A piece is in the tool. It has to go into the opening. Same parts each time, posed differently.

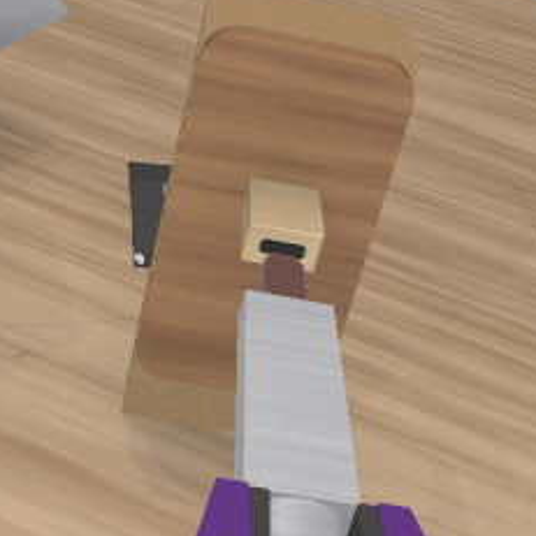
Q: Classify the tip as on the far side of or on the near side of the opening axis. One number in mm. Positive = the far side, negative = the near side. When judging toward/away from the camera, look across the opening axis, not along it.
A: -2.0
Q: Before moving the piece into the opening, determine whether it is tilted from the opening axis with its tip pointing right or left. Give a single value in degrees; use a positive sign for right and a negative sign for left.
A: -0.2
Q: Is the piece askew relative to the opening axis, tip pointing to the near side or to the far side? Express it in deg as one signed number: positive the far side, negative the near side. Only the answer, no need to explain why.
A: +0.4
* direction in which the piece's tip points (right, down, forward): [-0.02, -0.35, 0.94]

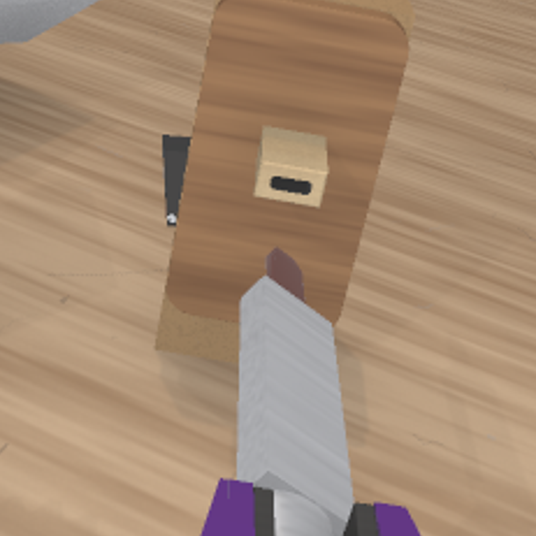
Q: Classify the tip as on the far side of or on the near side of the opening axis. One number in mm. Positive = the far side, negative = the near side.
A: -1.0
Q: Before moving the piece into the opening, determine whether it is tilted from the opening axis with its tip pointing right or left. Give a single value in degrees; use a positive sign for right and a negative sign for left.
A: -2.2
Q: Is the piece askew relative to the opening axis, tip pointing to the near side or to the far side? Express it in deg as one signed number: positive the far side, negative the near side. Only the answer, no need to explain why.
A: -0.3
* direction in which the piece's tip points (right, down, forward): [-0.02, -0.36, 0.93]

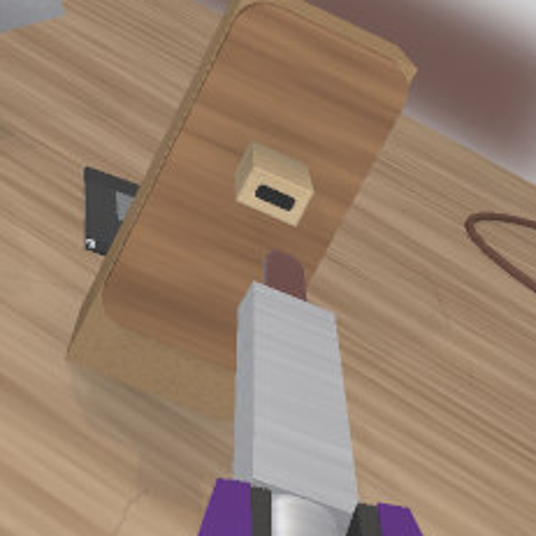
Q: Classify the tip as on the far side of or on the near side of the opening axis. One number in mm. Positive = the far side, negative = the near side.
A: -0.1
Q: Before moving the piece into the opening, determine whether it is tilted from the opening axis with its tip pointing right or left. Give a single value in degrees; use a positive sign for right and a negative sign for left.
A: +3.3
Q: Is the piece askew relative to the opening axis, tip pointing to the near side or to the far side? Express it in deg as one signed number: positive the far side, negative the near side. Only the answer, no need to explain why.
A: -8.3
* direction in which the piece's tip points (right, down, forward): [-0.02, -0.36, 0.93]

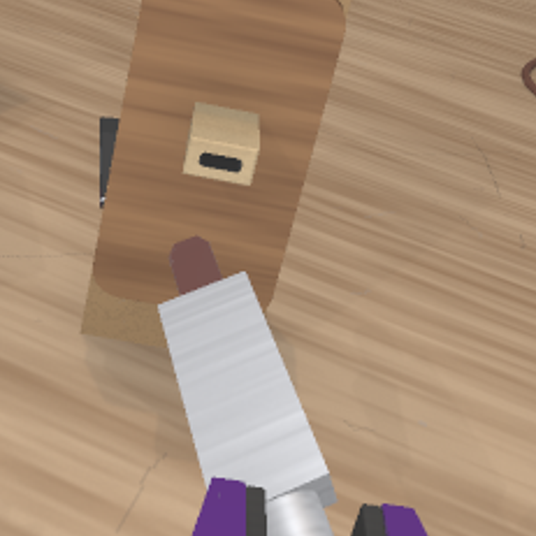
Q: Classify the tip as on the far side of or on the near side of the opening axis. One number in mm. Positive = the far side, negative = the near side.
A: +1.8
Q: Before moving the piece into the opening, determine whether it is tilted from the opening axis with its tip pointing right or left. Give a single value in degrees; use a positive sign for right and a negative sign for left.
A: -16.4
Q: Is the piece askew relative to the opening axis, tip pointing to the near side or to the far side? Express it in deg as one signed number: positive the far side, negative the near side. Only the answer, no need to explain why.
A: -2.6
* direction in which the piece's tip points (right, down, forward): [-0.29, -0.41, 0.86]

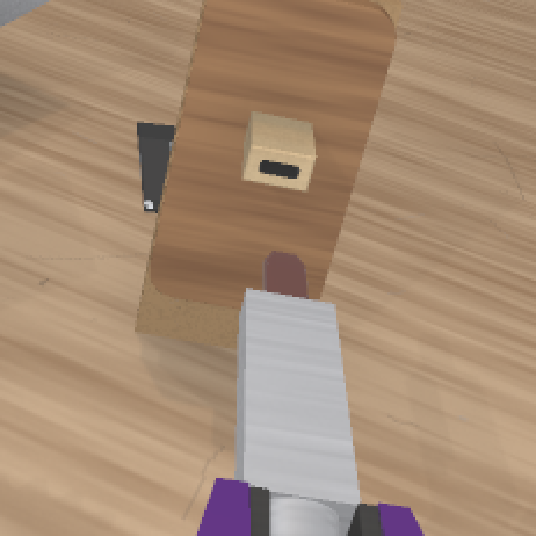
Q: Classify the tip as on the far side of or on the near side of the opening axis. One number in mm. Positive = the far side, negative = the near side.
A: 0.0
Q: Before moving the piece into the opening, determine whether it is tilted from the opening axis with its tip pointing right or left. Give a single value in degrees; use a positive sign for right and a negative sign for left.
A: 0.0
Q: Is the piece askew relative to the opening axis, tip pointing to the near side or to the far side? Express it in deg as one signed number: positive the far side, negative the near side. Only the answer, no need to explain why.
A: 0.0
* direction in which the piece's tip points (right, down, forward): [-0.02, -0.36, 0.93]

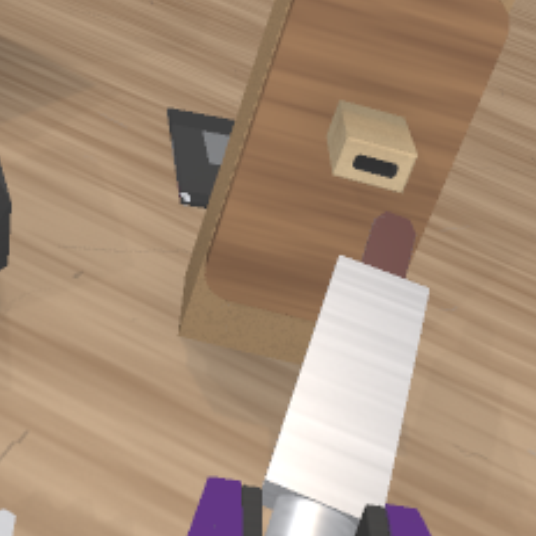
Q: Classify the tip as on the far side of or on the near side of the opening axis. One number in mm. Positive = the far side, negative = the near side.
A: +0.8
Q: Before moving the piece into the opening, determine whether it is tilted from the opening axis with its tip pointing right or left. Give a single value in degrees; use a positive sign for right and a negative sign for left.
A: +20.7
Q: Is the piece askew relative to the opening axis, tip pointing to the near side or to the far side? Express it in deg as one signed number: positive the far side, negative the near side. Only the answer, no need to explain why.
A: -5.9
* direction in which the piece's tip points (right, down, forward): [0.30, -0.51, 0.81]

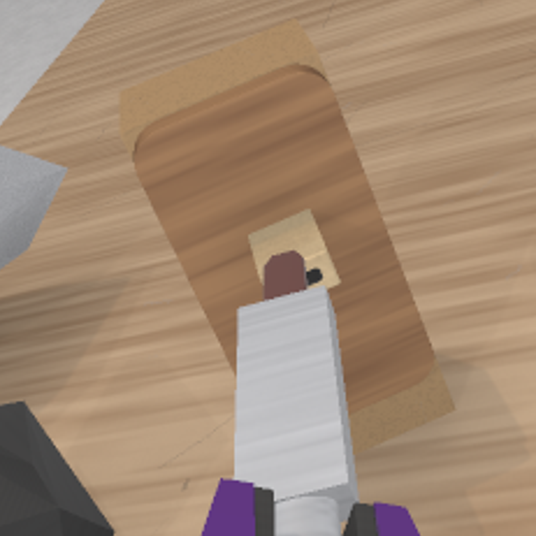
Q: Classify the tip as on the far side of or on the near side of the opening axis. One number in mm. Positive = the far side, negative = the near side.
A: -10.9
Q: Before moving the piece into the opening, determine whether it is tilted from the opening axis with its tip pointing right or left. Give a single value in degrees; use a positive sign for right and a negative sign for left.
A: +9.1
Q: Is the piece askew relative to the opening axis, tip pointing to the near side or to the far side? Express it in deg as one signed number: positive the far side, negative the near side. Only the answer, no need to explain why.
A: -0.8
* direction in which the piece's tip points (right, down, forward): [-0.02, -0.36, 0.93]

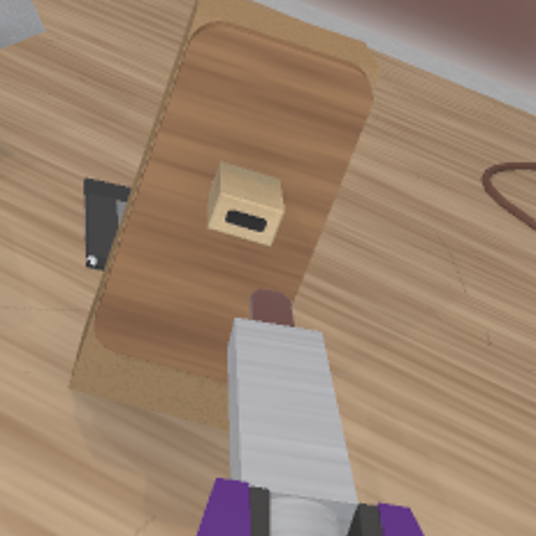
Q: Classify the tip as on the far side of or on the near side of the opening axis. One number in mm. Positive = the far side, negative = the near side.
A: +1.9
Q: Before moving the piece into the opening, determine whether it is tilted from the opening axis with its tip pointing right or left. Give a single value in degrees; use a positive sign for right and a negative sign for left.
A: -0.6
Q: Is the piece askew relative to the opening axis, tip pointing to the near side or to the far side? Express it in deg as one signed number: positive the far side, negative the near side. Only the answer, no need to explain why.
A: +1.9
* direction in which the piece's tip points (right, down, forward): [-0.06, -0.23, 0.97]
